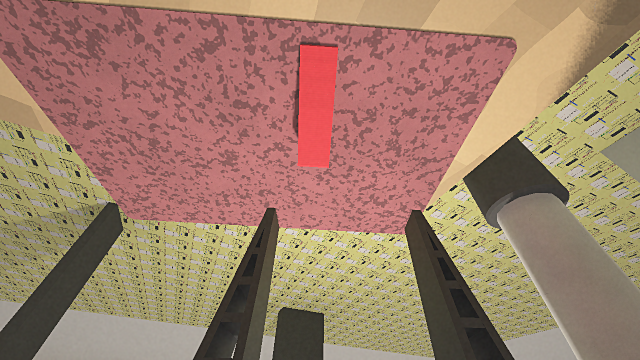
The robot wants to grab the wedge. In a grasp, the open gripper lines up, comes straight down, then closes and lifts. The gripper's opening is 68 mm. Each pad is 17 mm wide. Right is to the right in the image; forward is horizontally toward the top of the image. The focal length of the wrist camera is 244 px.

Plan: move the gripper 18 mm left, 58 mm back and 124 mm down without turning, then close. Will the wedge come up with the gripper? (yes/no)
yes

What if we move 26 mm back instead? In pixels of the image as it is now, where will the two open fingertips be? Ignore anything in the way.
(282, 243) and (397, 245)

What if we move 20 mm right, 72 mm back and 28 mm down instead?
(318, 243) and (402, 244)

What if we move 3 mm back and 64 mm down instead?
(290, 148) and (385, 149)

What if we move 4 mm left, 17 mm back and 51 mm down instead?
(284, 174) and (379, 175)
